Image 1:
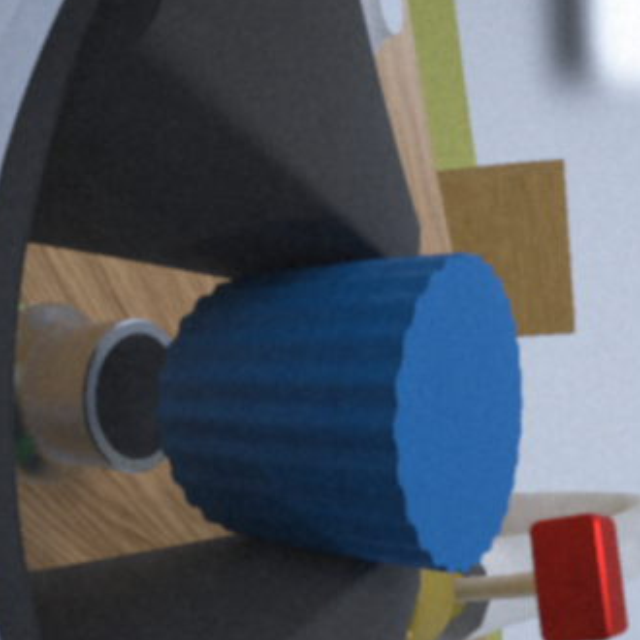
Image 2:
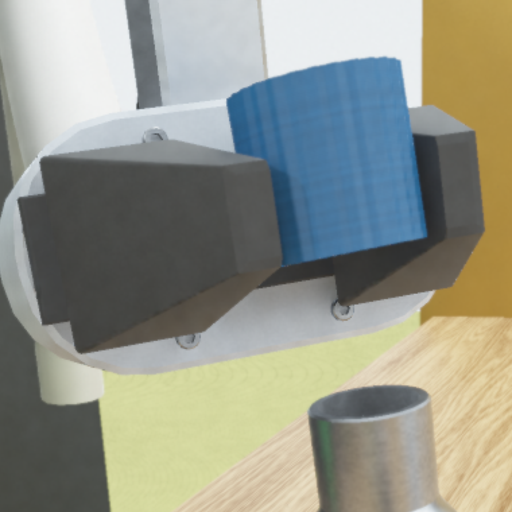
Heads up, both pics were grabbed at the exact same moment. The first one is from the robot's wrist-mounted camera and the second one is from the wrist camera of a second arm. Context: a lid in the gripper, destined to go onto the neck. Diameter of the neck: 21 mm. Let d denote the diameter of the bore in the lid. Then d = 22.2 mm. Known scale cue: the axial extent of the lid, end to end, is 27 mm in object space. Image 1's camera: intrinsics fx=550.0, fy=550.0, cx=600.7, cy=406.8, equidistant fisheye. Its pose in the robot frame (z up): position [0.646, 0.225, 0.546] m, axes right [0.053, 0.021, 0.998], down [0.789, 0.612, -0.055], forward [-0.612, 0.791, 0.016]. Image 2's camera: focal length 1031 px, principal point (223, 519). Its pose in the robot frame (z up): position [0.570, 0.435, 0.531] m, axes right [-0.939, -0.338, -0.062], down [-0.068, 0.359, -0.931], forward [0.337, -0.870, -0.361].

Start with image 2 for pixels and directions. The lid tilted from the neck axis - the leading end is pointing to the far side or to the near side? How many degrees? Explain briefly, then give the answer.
If it were straight, the lid would be seen about 83° from end-on
It's seen about 90° from end-on
Its back end leans 90 - 83 = 7° to the far side, so its leading end points to the near side
Answer: 7 degrees to the near side

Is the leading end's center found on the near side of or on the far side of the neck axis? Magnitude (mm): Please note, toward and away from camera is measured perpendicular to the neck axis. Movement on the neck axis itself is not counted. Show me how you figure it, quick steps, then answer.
Image 2: leading end at (341, 254), neck at (368, 401)
Image 1: leading end at (256, 405), neck at (140, 396)
Let g be the gap along the axis, d the offset away from image 2's camera, and s the offset to the right in image 2
s ≈ -1.8 mm
In image 2 it looks 24.4 mm out along the axis: 0.96 g + 0.27 d = 24.4
In image 1 it looks 13.5 mm out along the axis: 0.66 g - 0.69 d + 0.29 s = 13.5
Solving: g = 24.5 mm, d = 3.1 mm
Answer: 3.1 mm to the far side

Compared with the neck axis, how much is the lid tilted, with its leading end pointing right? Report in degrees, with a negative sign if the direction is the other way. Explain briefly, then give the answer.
Leading end at (341, 254)
20 mm back along its center line: (320, 128)
If it were straight, that would be at (327, 125)
The difference has a component of 7.2 px left
At about 6.35 px/mm, that's 7.2 / 6.35 = 1.1 mm
Its back end leans asin(1.1 / 20) = 3° that way, so its leading end points right
Answer: 3

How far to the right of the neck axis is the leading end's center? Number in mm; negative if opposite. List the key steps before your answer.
Leading end at (341, 254), neck at (368, 401)
Gap along the axis ≈ 24.5 mm
Pushed straight on, it lands at (357, 397)
Its miss has a component of 10.7 px left
Scale that way ≈ 5.89 px/mm
Offset = 10.7 / 5.89 = 1.8 mm
Answer: -1.8
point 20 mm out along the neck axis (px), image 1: (244, 400)
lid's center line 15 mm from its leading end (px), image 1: (363, 409)
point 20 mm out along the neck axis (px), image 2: (355, 283)
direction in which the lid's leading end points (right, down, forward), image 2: [0.19, 0.96, 0.22]
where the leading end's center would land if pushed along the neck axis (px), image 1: (122, 399)
